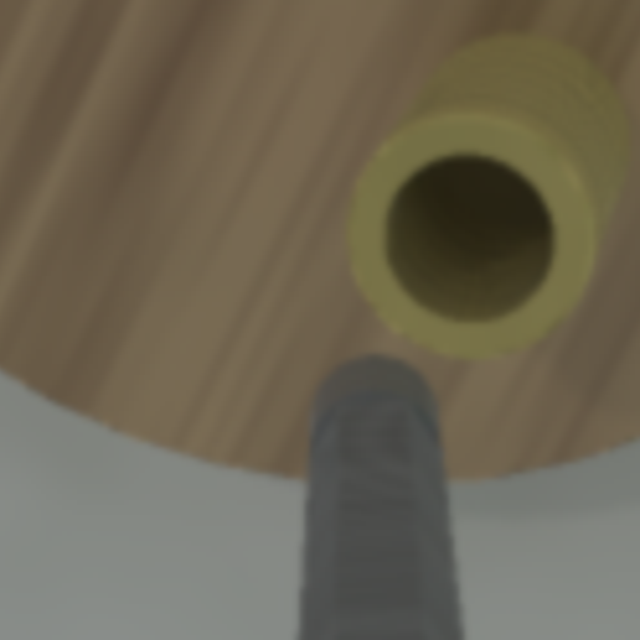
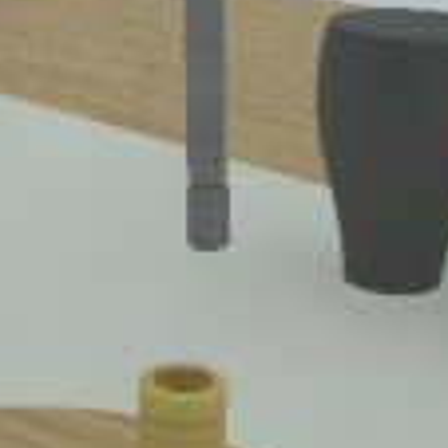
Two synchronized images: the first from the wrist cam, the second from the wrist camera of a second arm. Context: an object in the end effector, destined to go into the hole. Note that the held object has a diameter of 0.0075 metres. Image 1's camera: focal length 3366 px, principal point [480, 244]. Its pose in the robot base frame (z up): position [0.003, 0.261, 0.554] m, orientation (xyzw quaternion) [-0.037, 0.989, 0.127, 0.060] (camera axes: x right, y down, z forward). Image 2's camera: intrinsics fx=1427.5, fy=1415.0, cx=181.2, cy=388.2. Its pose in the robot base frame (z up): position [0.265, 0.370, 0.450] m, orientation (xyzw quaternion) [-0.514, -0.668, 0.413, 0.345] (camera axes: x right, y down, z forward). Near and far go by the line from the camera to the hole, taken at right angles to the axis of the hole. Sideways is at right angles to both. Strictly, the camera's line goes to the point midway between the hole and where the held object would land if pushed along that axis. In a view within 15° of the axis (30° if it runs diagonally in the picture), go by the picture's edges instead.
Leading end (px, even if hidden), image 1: [374, 414]
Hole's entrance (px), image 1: [469, 238]
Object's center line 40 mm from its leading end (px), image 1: [379, 596]
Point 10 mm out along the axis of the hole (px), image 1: [448, 277]
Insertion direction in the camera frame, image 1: [0.13, -0.25, 0.96]
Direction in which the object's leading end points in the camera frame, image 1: [-0.04, -0.16, 0.99]
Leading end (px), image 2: [208, 248]
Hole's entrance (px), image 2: [183, 379]
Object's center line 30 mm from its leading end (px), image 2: [205, 76]
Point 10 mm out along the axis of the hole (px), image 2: [185, 330]
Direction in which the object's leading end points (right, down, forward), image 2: [0.02, 0.97, 0.25]
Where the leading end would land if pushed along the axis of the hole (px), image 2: [202, 386]
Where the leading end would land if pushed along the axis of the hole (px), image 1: [438, 293]
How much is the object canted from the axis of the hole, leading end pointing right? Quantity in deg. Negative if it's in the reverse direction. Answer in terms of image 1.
-6
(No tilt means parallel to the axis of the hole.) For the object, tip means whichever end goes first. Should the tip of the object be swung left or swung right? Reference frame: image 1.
It should be swung right.
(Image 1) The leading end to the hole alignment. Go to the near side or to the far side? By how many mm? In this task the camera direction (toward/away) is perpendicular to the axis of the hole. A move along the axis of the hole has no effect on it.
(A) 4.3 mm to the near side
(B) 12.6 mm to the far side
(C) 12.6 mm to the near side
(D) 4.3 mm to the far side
A
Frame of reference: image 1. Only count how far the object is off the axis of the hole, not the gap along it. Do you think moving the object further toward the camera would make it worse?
No
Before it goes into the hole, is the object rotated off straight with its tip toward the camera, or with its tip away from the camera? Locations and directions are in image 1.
It's rotated with its tip away from the camera.
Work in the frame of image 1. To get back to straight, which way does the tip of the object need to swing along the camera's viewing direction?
Toward the camera
